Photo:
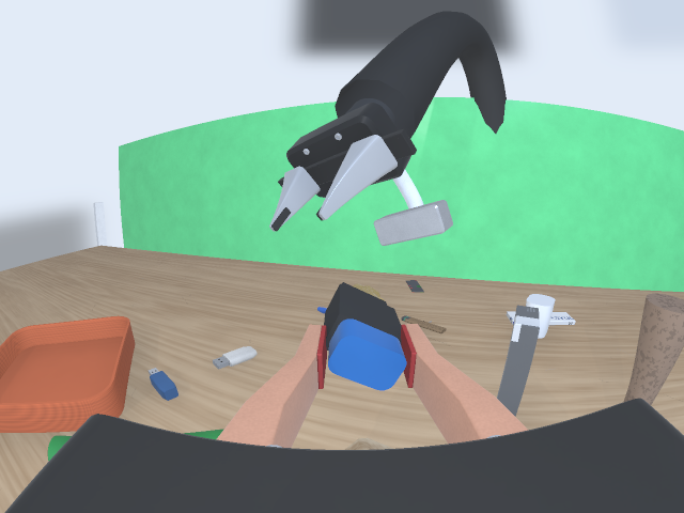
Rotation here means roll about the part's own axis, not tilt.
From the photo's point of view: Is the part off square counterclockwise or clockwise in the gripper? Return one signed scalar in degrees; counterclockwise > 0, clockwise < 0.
-26

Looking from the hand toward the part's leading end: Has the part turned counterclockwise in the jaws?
no

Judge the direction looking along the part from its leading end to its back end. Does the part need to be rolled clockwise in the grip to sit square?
yes

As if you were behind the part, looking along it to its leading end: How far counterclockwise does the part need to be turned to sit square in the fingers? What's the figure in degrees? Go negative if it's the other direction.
26
